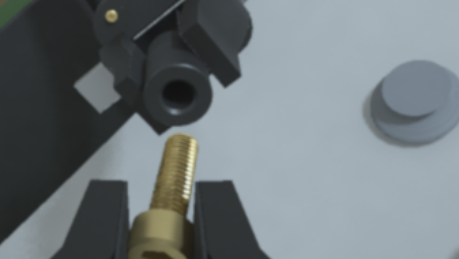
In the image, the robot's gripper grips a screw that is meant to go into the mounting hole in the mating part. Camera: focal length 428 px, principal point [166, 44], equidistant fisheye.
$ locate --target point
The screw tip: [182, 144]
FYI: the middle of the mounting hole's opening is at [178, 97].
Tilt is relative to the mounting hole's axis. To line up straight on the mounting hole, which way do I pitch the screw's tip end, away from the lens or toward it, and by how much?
Away from the lens, 8.0°

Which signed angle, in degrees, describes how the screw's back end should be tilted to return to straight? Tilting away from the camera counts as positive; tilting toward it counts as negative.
-8.0°

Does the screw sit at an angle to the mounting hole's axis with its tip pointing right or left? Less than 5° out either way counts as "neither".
right

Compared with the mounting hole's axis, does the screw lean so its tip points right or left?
right

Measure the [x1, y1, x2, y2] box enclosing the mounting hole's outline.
[161, 82, 194, 111]

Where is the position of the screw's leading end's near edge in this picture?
[180, 132]

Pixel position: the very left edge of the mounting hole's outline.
[161, 98]

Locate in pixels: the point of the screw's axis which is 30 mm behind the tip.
[160, 249]

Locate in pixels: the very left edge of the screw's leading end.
[165, 144]

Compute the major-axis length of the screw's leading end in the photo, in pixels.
33 px

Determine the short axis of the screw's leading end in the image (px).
24 px

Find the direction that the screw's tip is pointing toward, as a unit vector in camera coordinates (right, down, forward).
[0.16, -0.46, 0.87]

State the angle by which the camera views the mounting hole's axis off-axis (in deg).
26.1°

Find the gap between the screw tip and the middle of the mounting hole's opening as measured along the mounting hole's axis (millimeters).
26 mm

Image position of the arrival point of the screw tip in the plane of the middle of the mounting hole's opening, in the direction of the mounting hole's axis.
[178, 96]

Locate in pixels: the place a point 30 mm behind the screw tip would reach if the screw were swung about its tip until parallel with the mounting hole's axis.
[188, 234]
